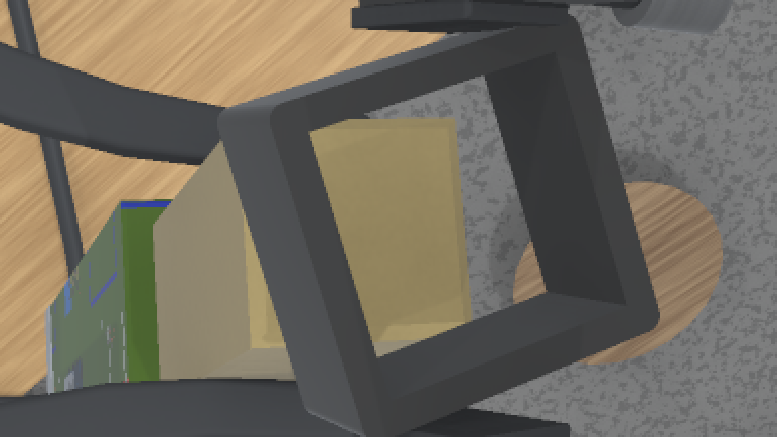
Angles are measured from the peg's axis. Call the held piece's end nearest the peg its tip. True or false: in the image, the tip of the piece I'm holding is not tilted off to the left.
False
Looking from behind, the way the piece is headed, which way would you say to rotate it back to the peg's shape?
Clockwise.
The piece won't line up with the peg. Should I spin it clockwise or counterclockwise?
Spin it 17° clockwise.
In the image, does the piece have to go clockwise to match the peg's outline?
Yes.
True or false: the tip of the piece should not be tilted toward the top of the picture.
True
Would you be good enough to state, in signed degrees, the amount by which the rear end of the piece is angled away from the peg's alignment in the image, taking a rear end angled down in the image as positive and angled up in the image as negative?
+12°
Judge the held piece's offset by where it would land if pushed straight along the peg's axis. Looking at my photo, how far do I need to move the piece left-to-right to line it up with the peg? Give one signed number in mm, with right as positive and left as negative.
-3 mm
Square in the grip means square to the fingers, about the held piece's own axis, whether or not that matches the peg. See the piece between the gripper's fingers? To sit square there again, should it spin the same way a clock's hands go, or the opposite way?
It should spin the same way as a clock's hands, by 17°.
